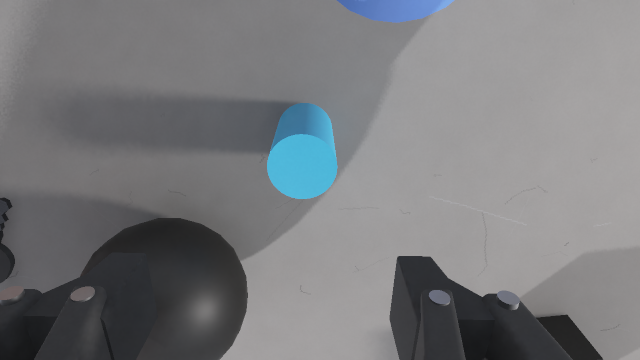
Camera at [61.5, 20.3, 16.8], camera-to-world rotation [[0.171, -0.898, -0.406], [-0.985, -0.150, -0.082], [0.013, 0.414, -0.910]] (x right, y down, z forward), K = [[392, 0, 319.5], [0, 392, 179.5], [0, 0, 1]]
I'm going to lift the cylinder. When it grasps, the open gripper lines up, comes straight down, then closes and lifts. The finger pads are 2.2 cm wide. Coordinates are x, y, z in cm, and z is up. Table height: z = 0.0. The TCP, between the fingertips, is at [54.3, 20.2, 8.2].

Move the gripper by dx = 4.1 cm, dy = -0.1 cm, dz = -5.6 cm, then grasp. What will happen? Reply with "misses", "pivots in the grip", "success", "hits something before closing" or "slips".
slips
